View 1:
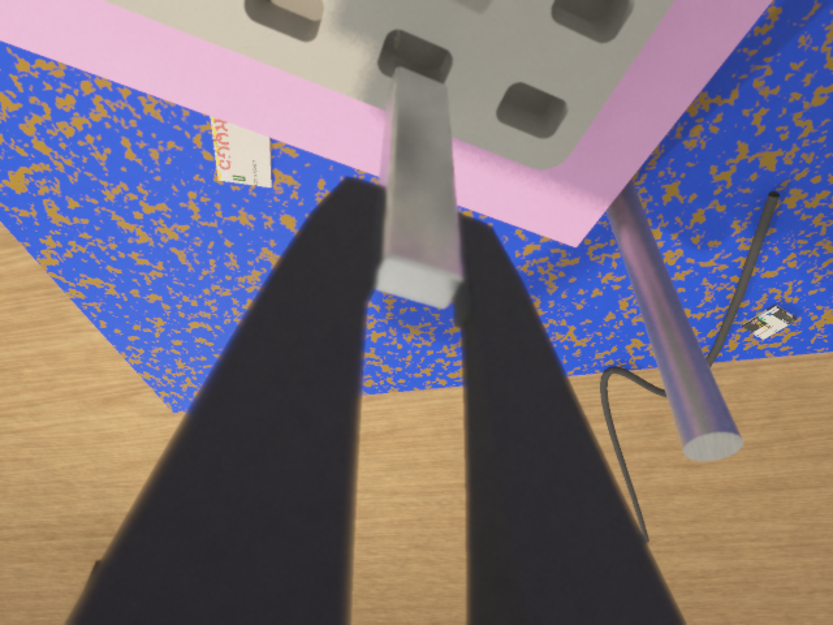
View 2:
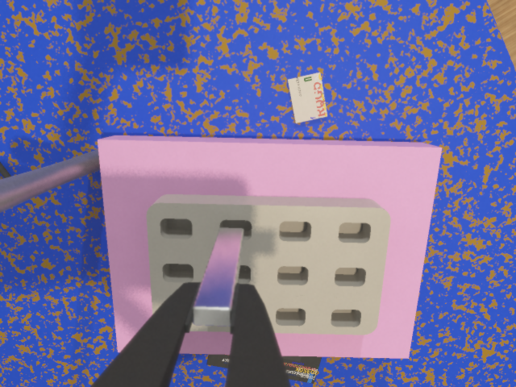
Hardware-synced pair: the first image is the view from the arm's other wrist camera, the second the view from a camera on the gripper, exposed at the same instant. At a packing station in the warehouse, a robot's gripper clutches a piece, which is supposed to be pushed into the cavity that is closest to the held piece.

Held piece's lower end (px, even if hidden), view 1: (417, 89)
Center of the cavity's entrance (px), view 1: (415, 62)
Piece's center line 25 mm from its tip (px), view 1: (417, 131)
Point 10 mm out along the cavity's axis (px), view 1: (414, 77)
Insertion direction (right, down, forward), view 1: [0.03, -0.72, 0.69]
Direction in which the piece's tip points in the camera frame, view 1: [0.00, -0.70, 0.71]
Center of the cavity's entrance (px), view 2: (235, 230)
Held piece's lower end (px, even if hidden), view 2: (231, 234)
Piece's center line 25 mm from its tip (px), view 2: (227, 252)
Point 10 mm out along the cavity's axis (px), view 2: (234, 235)
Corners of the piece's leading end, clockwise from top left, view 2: (219, 228), (243, 228), (242, 239), (220, 239)
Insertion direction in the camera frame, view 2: [0.00, -0.26, 0.97]
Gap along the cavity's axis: 12.1 mm
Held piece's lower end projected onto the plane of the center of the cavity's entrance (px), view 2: (232, 227)
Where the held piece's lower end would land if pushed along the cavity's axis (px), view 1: (418, 71)
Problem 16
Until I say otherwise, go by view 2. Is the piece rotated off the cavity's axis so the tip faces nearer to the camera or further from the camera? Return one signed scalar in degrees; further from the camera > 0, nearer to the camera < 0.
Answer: -2
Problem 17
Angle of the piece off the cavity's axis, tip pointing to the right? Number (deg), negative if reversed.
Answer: 1
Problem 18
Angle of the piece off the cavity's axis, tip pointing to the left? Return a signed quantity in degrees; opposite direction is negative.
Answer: -1
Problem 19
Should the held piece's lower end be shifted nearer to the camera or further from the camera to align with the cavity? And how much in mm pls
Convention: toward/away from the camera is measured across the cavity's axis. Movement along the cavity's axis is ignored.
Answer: Further, 1.6 mm
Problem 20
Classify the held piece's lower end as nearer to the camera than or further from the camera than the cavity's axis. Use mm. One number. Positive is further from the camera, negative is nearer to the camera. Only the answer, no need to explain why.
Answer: -1.6
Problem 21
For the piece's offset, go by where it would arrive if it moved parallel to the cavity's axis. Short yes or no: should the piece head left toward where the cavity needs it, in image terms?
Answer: No
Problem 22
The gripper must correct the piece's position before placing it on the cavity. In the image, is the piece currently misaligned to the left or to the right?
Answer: To the left
